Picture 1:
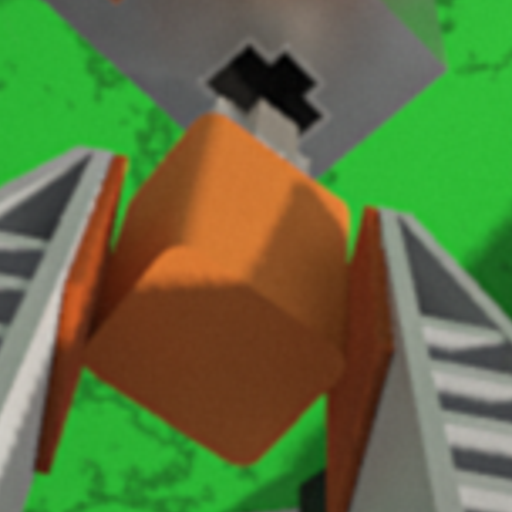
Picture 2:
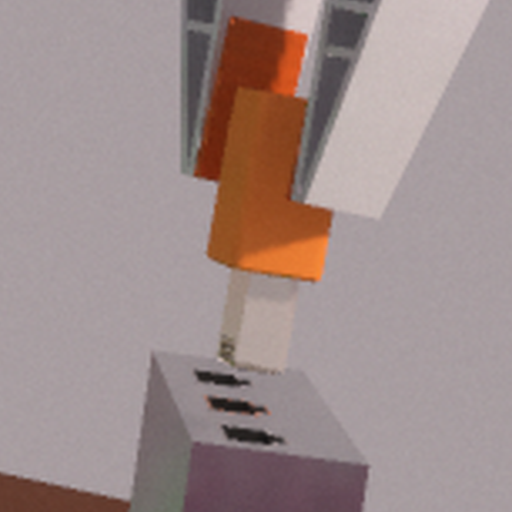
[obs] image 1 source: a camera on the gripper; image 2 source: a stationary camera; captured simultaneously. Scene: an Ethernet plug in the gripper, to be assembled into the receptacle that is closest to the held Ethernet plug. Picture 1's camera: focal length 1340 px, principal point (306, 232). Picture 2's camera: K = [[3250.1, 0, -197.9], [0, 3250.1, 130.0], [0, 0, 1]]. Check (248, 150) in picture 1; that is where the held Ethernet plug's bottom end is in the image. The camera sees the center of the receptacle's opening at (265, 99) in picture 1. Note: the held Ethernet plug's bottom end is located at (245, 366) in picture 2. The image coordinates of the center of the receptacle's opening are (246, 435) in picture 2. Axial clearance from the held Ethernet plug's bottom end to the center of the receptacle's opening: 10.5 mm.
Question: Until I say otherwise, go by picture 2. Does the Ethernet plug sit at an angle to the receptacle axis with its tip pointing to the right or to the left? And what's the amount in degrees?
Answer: left, 2°
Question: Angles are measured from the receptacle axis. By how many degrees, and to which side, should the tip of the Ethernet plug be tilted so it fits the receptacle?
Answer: 2° to the right
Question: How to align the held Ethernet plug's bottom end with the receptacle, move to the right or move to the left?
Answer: right
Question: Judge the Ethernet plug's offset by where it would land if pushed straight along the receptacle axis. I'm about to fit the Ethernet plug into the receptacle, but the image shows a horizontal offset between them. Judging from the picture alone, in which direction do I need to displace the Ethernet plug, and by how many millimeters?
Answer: Right, 2 mm.
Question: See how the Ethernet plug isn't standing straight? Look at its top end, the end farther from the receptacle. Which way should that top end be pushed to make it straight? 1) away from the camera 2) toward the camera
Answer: 2
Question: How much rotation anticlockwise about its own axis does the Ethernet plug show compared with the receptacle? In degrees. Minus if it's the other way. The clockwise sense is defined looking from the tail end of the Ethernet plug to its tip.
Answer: 8
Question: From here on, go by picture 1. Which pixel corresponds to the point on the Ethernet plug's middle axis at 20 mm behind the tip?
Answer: (234, 235)
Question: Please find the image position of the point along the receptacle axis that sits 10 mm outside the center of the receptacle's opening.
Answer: (261, 139)
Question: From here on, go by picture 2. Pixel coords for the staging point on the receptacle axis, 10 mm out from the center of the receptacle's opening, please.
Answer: (256, 371)
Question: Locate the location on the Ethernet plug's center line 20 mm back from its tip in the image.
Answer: (268, 238)
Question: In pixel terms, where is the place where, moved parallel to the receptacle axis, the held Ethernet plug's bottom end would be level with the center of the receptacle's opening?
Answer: (235, 433)
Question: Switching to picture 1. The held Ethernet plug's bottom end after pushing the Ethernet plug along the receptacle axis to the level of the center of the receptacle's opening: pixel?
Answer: (252, 108)
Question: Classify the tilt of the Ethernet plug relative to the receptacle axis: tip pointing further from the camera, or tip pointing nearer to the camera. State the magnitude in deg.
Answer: further, 4°
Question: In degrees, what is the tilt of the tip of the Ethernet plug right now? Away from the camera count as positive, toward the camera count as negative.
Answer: +4°
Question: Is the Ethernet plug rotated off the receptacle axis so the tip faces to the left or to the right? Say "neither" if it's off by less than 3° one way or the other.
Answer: neither
